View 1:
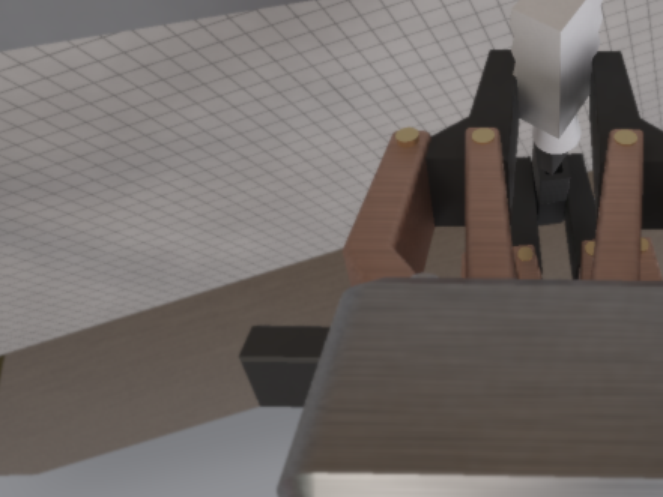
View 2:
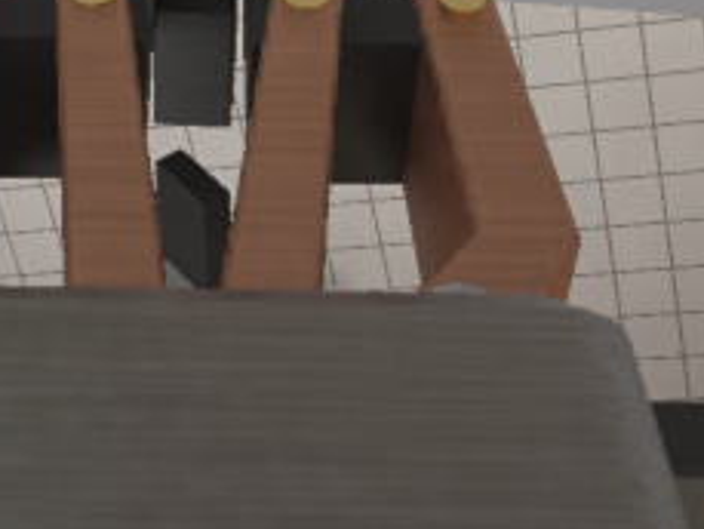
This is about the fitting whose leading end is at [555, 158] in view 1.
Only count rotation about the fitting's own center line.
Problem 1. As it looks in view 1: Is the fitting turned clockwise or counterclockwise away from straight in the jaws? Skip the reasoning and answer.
clockwise
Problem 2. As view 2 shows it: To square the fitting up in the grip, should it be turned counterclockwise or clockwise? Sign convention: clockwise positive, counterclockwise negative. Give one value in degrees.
31
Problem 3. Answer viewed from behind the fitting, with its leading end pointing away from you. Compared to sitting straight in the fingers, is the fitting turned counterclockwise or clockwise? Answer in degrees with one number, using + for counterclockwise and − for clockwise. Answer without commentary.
-31
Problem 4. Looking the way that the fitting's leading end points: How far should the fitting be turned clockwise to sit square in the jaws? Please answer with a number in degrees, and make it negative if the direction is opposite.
-31
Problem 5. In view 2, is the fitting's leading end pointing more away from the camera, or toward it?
toward
